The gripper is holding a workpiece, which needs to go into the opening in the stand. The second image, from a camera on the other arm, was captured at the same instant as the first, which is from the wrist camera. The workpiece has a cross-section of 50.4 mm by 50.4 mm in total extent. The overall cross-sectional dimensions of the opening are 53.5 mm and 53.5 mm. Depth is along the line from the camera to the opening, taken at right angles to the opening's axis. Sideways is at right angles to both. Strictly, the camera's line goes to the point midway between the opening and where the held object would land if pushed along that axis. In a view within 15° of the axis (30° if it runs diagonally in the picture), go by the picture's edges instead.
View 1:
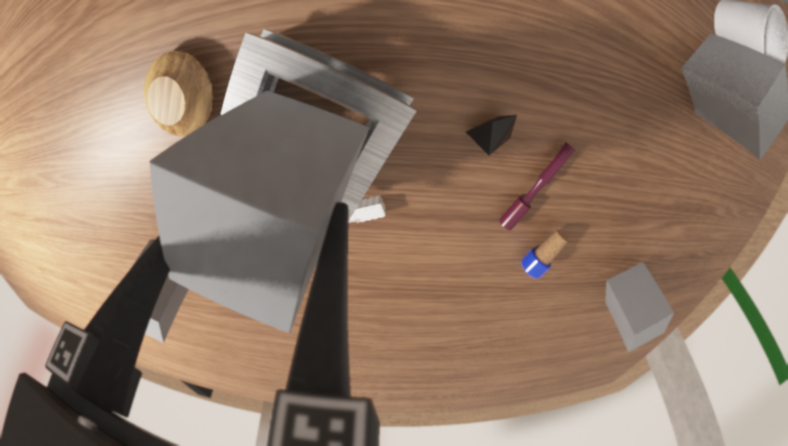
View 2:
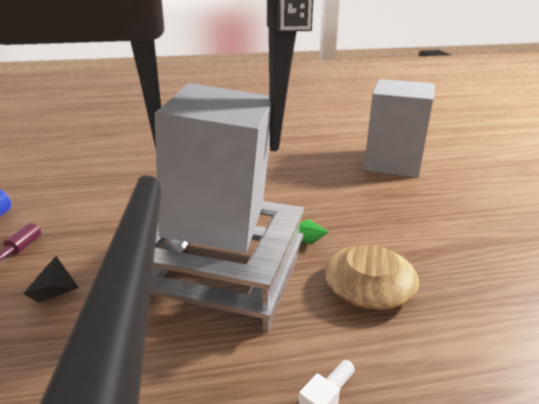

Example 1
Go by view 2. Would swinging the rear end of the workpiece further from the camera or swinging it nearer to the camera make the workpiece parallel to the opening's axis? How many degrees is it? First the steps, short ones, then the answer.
If it were straight, the workpiece would be seen about 58° from end-on
It's seen about 55° from end-on
Its rear end leans 58 - 55 = 3° nearer to the camera, so its leading end points further from the camera
Final answer: 3° further

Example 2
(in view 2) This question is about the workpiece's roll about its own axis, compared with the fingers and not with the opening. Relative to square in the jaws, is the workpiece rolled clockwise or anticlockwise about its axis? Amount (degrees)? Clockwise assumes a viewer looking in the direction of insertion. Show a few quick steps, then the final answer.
Across its leading end, its midline runs from (174, 213) to (254, 228)
Square in the fingers, that would run from (171, 222) to (254, 218)
So it's rolled about 23° clockwise
Final answer: 23° clockwise

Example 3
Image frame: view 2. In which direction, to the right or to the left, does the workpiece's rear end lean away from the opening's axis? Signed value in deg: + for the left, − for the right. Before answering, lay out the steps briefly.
Leading end at (214, 220)
50 mm back along its center line: (217, 145)
If it were straight, that would be at (208, 144)
The difference has a component of 9.1 px to the right
At about 1.84 px/mm, that's 9.1 / 1.84 = 4.9 mm
Its rear end leans asin(4.9 / 50) = 6° that way, so its leading end points to the left
Final answer: -6

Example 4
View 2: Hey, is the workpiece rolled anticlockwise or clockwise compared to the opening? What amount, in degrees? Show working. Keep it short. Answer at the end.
Across its leading end, its midline runs from (174, 213) to (254, 228)
Matched to the opening, that would run from (176, 210) to (253, 231)
So it's rolled about 7° anticlockwise
Final answer: 7° anticlockwise

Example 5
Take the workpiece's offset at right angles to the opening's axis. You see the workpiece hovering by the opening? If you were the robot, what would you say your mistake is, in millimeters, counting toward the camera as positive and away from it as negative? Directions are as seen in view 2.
-3.7 mm
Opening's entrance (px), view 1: (299, 145)
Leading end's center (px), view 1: (303, 155)
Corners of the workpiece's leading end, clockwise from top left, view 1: (267, 90), (369, 127), (337, 213), (251, 179)
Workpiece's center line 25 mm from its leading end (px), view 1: (282, 180)
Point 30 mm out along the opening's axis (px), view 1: (280, 177)
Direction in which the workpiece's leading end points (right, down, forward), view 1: [0.09, -0.58, 0.81]
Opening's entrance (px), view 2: (218, 228)
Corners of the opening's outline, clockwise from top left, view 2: (196, 200), (273, 212), (246, 262), (157, 245)
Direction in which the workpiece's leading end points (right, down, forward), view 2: [-0.10, 0.85, 0.52]
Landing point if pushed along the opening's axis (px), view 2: (214, 225)
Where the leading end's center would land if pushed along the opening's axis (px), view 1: (304, 152)

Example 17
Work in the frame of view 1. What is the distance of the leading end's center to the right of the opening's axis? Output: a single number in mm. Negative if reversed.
4.1

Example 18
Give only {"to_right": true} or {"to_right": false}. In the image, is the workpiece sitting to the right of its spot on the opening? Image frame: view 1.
{"to_right": true}

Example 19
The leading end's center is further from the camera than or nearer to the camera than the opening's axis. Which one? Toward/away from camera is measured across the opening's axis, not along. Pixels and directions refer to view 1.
Further
